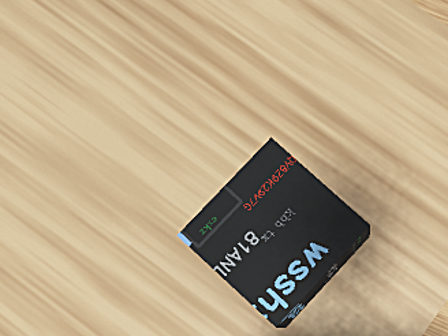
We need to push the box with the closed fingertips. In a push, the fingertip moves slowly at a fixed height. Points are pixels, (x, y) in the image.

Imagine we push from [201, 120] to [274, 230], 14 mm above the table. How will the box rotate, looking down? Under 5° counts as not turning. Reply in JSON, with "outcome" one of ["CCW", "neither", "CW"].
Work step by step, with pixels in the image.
In the image, it goes mostly down.
The center of mass is at [278, 236].
The push's line passes through the center of mass.
Pushing down, through the center of mass, slides it with almost no turn.
Answer: {"outcome": "neither"}
